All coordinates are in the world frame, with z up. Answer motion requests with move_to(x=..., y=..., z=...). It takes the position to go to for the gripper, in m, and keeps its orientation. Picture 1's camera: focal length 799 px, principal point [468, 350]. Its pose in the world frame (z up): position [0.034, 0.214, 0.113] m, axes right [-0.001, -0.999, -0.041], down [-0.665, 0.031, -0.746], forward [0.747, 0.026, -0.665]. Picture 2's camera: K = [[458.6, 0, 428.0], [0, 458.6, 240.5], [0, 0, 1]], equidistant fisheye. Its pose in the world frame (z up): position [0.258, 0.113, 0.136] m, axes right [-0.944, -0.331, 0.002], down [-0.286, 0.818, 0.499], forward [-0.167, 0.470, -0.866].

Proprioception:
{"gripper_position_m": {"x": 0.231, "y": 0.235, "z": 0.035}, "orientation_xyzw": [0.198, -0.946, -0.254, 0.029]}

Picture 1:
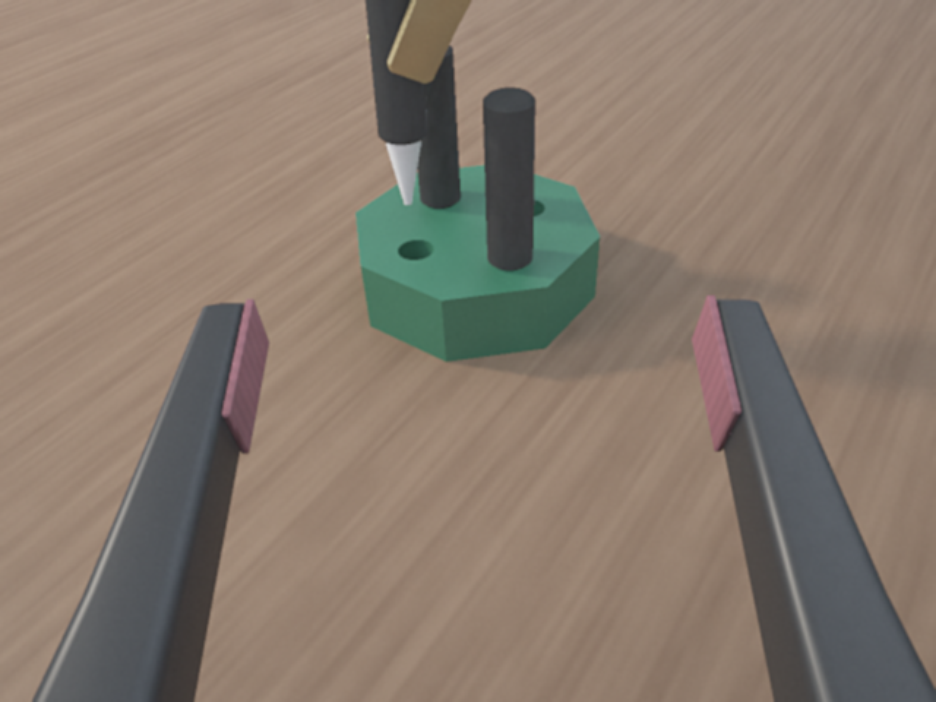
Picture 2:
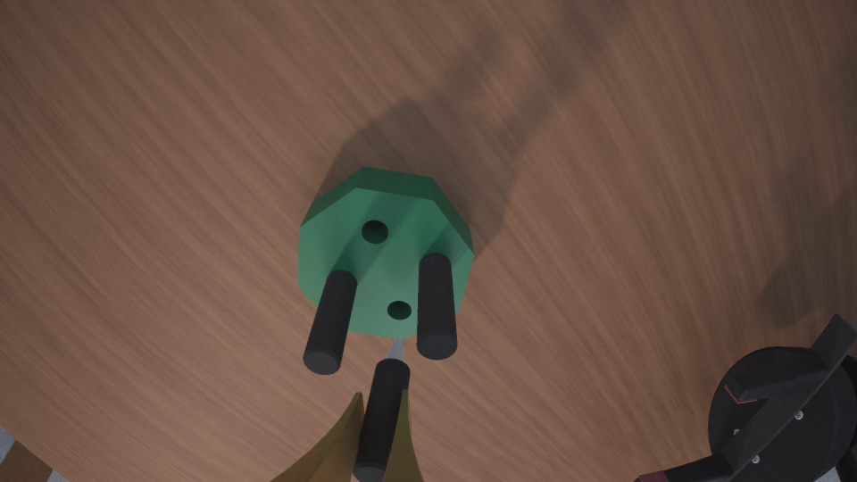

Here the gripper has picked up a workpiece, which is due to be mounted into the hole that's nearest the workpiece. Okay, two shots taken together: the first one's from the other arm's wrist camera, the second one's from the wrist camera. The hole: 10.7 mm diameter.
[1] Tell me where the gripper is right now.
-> {"x": 0.231, "y": 0.235, "z": 0.035}
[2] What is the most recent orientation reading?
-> [0.198, -0.946, -0.254, 0.029]
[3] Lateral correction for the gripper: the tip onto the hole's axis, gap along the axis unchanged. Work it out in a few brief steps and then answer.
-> Now at {"x": 0.231, "y": 0.235, "z": 0.035}
Move by {"x": 0.001, "y": -0.001, "z": 0.000}
x: 0.231 + 0.001 = 0.232
y: 0.235 - 0.001 = 0.234
z: 0.035 + 0.000 = 0.035
Final answer: move_to(x=0.232, y=0.234, z=0.035)
